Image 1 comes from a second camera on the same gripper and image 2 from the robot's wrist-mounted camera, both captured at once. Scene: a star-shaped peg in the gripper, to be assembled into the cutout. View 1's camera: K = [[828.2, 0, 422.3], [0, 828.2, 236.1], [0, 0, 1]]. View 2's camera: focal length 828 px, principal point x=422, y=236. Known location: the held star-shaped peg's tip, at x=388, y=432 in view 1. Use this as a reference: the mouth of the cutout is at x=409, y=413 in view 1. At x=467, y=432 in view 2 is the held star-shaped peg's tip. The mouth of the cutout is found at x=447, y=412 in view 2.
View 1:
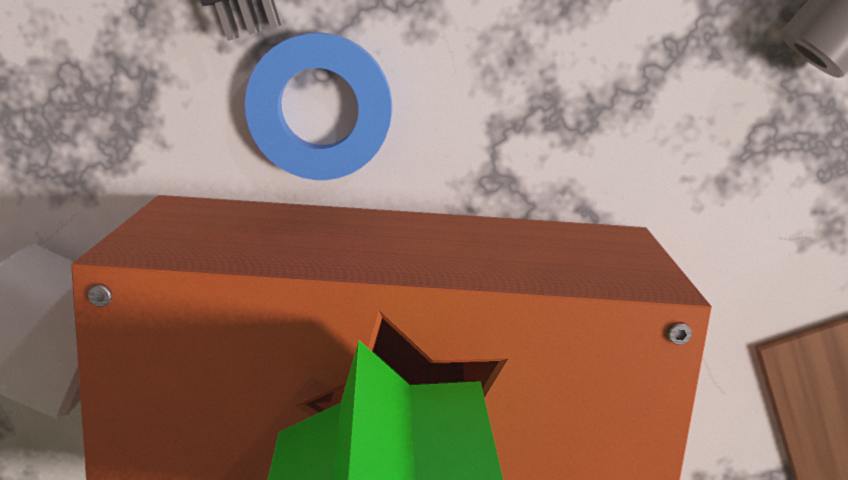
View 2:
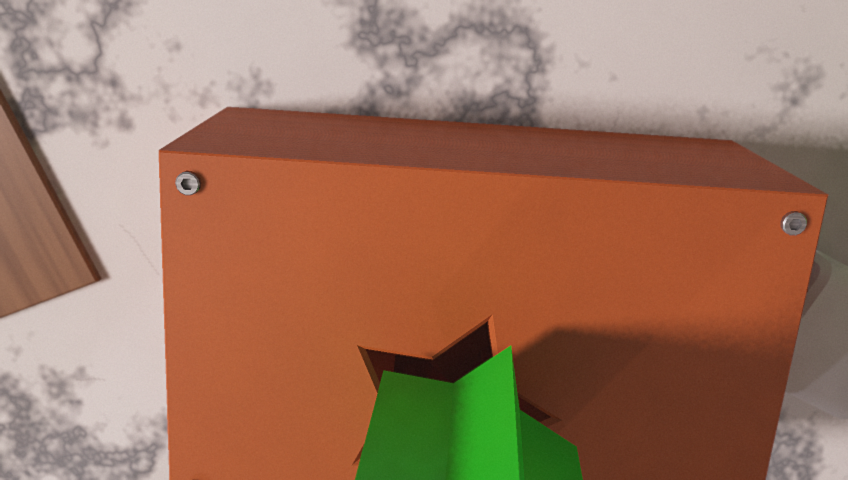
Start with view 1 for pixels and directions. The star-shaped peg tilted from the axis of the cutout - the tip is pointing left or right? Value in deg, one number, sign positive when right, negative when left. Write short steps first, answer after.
Tip at x=388, y=432
10 mm back along its center line: x=388, y=461
If it were straight, that would be at x=384, y=462
The difference has a component of 3.3 px right
At about 5.65 px/mm, that's 3.3 / 5.65 = 0.6 mm
Its tail end leans asin(0.6 / 10) = 3° that way, so its tip points left
=> -3

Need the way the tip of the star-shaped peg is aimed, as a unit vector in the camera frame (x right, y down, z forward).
[-0.04, -0.30, 0.95]

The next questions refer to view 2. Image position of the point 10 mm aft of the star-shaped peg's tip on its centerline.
x=466, y=462

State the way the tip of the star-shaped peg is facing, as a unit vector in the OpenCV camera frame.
[0.08, -0.30, 0.95]

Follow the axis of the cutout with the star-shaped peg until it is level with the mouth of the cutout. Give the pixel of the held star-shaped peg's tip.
x=466, y=413

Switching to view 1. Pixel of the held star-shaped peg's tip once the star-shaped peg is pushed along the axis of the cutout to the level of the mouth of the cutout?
x=390, y=413
